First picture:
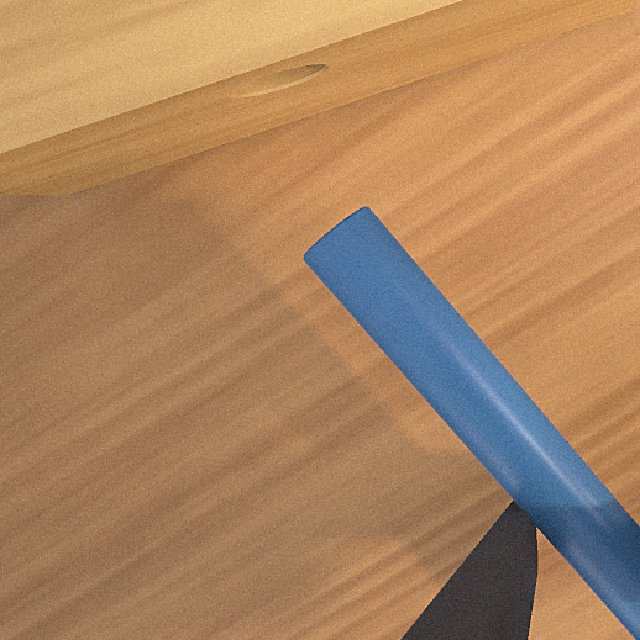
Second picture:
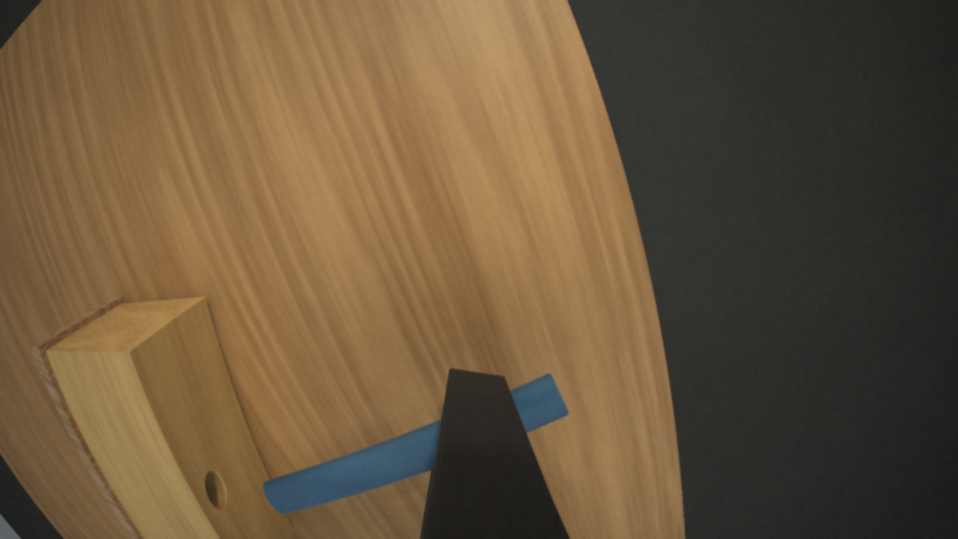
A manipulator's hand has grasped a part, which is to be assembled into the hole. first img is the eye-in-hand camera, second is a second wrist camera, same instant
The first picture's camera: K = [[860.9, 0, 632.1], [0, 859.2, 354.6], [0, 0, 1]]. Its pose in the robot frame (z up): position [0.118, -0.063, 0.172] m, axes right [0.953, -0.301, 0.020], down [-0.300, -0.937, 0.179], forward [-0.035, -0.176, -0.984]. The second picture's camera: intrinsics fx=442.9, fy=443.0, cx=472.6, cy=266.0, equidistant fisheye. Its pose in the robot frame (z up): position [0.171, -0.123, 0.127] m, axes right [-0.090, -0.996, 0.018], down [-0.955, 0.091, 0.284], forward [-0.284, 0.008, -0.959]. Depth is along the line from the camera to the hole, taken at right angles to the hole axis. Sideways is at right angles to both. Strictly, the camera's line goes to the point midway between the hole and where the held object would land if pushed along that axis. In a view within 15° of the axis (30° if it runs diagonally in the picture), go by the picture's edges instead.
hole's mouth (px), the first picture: (278, 81)
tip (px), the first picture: (334, 231)
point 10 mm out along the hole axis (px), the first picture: (302, 145)
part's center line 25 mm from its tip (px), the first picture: (440, 354)
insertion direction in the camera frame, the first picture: [-0.30, -0.94, -0.18]
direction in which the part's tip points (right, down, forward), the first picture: [-0.62, -0.77, -0.17]
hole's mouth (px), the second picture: (216, 490)
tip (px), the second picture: (275, 497)
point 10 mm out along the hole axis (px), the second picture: (240, 492)
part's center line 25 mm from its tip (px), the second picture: (337, 479)
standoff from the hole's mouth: 23.8 mm
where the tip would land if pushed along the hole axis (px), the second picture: (215, 491)
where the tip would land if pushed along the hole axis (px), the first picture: (277, 80)
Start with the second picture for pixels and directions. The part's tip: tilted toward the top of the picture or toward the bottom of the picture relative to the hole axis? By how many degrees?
down, 15°
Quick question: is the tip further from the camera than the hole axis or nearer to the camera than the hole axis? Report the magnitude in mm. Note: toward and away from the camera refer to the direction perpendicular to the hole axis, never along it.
nearer, 0.7 mm
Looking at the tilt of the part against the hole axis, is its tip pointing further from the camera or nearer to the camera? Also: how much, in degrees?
further, 15°
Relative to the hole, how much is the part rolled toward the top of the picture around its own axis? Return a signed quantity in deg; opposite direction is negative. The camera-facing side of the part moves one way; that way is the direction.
2
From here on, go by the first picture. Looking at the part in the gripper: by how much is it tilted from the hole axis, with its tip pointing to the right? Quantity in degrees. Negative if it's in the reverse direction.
-20
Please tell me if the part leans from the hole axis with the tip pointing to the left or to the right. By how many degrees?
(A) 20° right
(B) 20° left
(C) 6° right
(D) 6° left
B
